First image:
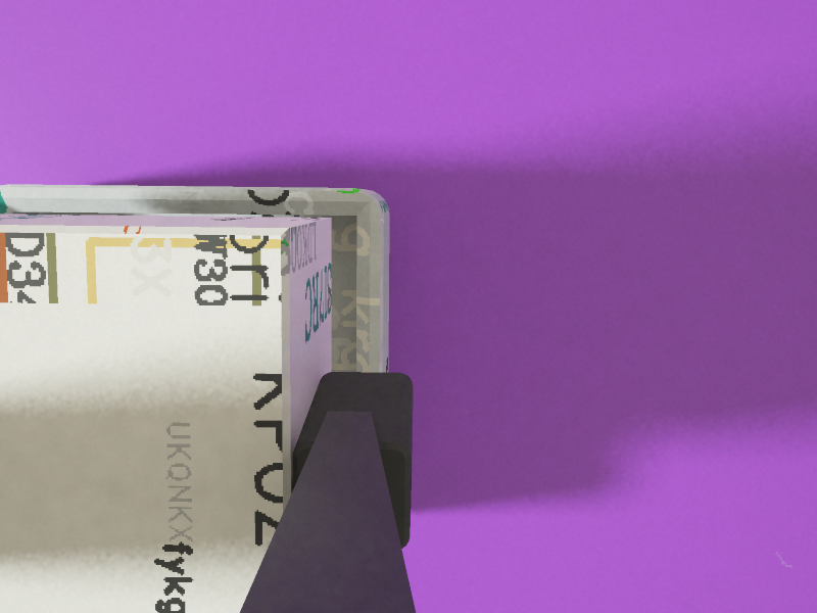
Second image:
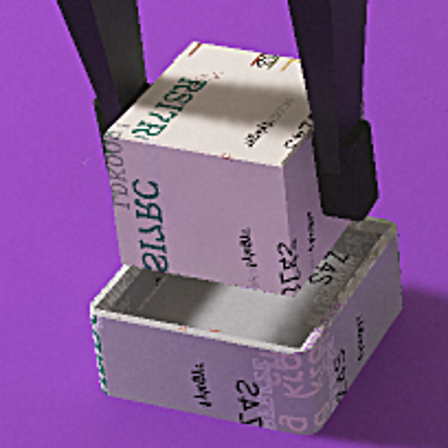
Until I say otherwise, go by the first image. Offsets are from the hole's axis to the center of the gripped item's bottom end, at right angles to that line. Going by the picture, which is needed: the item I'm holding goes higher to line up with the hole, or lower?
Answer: lower

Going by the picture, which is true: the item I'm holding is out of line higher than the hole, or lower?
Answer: higher

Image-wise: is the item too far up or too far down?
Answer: Too far up
